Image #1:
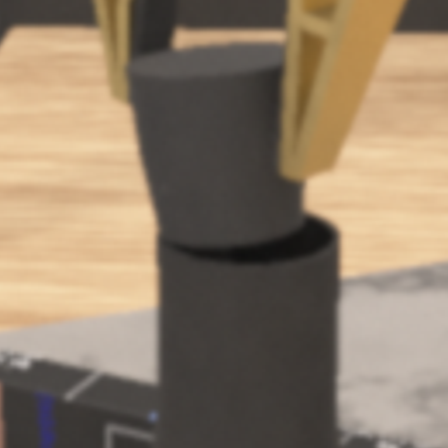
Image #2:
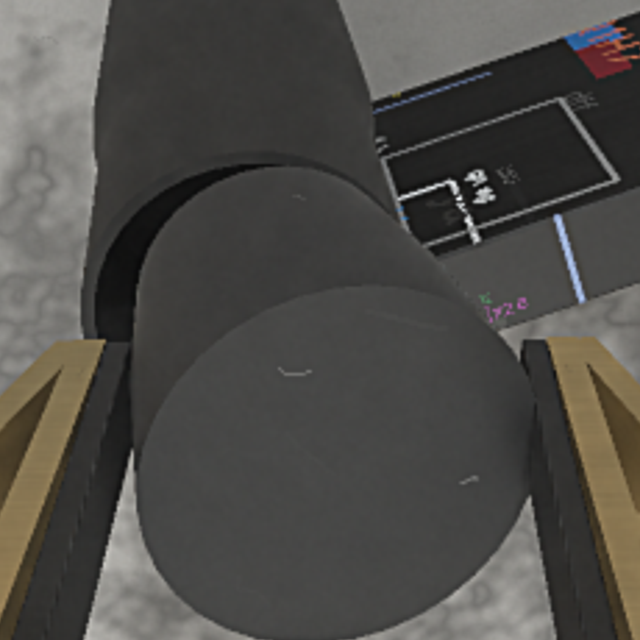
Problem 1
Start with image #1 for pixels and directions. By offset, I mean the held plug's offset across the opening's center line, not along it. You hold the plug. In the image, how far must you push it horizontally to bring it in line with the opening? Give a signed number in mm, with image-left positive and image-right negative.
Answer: -3.3 mm
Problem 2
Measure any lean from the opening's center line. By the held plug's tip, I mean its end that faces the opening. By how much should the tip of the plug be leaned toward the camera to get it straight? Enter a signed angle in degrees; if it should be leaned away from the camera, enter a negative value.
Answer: -5°
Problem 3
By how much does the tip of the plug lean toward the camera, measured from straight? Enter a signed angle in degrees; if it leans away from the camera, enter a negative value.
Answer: 5°
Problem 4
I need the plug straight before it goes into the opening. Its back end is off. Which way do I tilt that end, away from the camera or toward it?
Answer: Toward the camera.
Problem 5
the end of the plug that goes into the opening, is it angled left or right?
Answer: right
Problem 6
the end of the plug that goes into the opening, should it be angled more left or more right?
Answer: left
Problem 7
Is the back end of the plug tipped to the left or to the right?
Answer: left
